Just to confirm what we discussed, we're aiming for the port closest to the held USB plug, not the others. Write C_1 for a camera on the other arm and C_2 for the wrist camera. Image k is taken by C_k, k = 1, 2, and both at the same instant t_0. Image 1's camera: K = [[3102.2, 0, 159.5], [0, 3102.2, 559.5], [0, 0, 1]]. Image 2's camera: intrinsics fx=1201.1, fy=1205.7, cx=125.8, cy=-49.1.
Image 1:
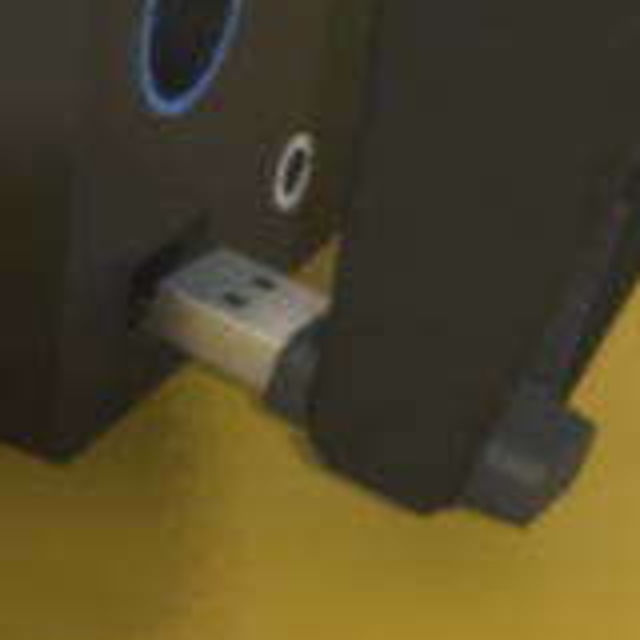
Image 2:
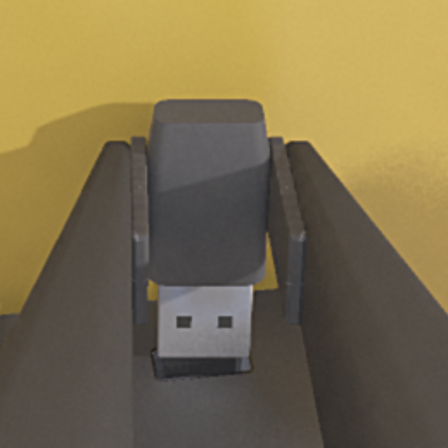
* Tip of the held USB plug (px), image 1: (182, 286)
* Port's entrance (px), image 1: (169, 269)
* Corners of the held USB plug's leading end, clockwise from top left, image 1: (156, 281), (222, 244), (206, 291), (140, 330)
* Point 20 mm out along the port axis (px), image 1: (389, 341)
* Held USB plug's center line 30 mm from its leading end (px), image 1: (504, 447)
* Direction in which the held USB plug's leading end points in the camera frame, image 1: [-0.85, -0.45, 0.28]
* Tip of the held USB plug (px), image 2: (202, 346)
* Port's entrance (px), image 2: (201, 360)
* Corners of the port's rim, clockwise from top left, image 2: (152, 350), (243, 341), (251, 370), (158, 379)
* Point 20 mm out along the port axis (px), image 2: (208, 247)
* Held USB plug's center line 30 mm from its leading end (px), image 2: (208, 147)
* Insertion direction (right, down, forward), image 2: [-0.01, 0.87, 0.50]
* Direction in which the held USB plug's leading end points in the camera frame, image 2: [0.00, 0.93, 0.36]
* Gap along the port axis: 1.4 mm
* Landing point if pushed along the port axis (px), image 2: (202, 354)
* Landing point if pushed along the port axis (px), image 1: (166, 281)
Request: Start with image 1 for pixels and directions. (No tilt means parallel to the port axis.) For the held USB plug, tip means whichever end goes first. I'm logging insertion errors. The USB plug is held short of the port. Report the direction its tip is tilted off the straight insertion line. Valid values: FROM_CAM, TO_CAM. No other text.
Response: TO_CAM
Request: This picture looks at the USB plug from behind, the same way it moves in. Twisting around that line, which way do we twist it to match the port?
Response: Counterclockwise.
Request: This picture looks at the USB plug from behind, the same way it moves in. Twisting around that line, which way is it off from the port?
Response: Clockwise.
